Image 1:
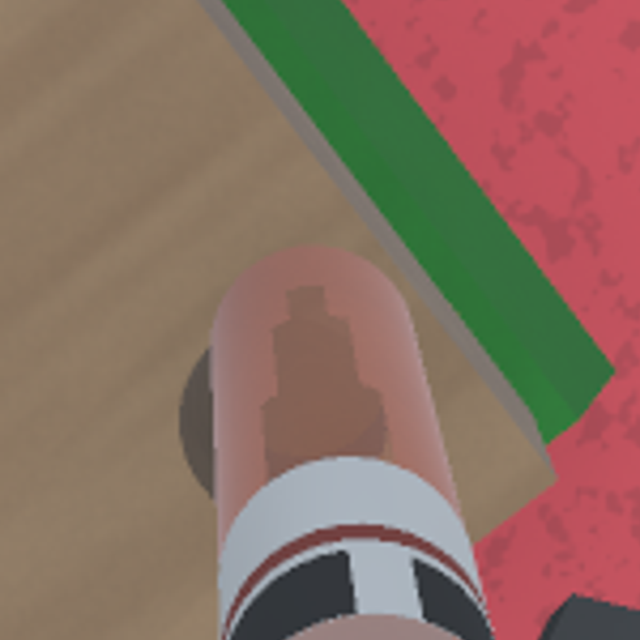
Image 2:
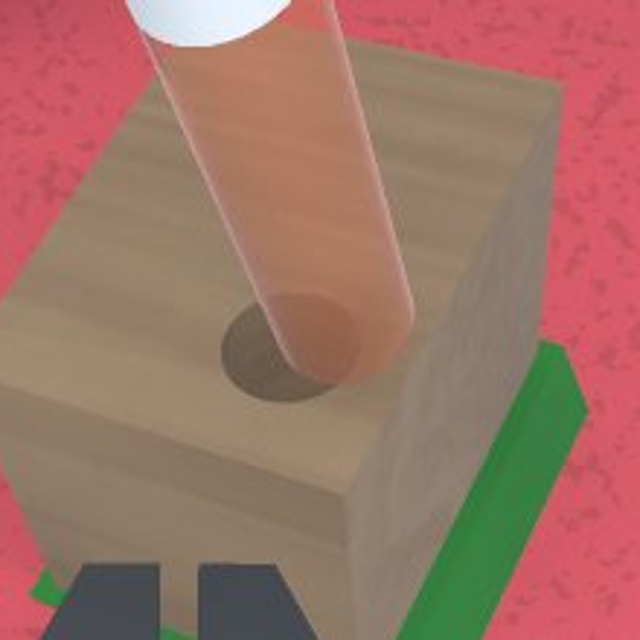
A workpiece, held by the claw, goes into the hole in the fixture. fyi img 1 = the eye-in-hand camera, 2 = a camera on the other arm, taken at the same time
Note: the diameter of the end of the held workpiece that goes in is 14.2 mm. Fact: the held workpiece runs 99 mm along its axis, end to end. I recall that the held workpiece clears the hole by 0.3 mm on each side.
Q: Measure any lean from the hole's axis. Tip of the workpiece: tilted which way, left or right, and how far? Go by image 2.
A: 9° to the right
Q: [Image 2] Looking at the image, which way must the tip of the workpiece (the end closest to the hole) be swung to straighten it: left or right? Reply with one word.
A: left
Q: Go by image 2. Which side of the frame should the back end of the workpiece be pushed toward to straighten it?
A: Right
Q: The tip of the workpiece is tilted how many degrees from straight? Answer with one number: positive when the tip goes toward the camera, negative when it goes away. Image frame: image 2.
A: -8°
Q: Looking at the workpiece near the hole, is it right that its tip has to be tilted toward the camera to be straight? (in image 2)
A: Yes
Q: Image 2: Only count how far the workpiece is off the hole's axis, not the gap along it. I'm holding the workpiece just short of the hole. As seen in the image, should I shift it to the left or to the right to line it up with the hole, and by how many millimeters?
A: To the left, 6.1 mm
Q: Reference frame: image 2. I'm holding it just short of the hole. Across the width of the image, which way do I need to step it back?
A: To the left.
